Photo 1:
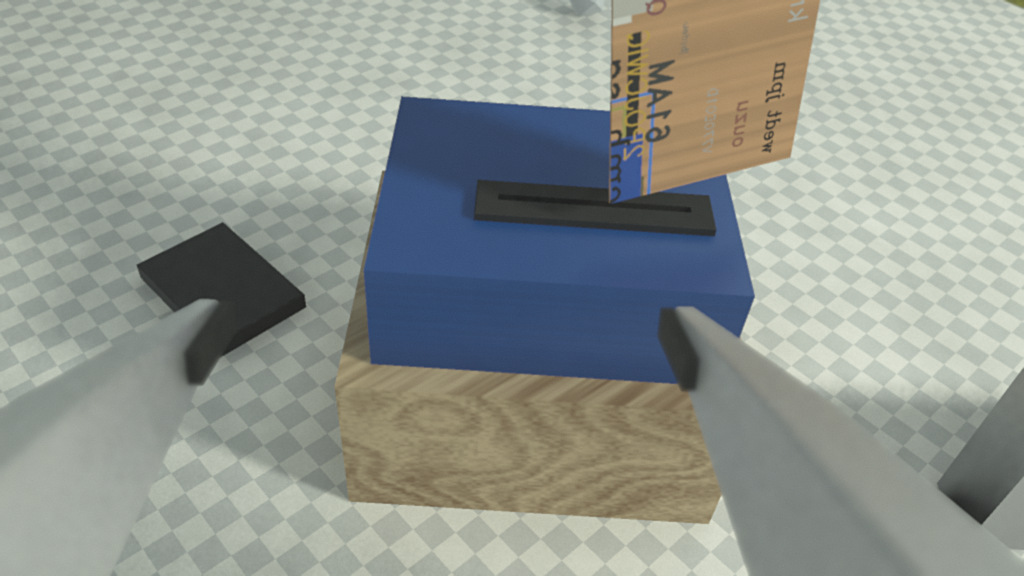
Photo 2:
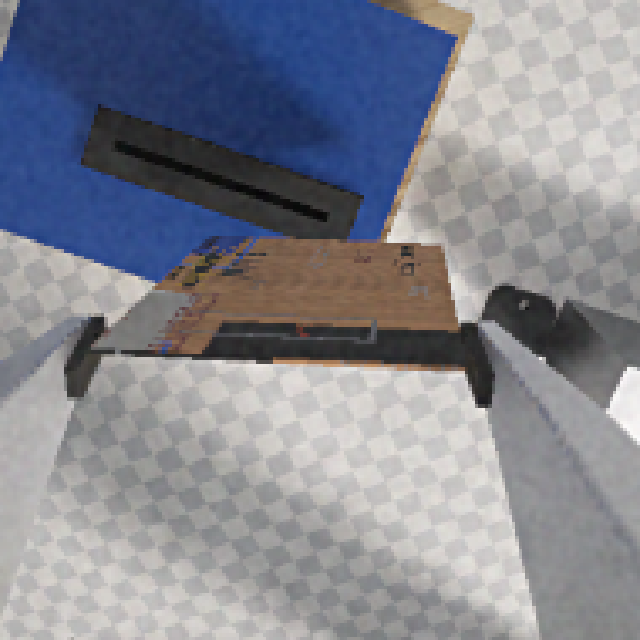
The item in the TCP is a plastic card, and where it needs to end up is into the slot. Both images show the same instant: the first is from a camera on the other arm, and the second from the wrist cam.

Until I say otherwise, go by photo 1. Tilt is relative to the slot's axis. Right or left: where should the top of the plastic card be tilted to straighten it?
right
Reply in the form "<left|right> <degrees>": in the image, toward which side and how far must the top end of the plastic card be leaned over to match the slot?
right 8
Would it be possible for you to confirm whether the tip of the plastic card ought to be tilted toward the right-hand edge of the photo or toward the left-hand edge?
It ought to be tilted toward the left-hand edge.
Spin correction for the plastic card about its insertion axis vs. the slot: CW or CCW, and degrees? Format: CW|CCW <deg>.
CW 19
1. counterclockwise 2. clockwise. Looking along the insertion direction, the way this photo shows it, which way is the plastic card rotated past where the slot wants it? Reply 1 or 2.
1
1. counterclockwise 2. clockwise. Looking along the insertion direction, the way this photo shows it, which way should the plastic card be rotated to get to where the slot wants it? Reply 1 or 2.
2
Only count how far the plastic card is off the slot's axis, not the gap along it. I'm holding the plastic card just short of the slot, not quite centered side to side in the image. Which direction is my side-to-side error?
Rightward.
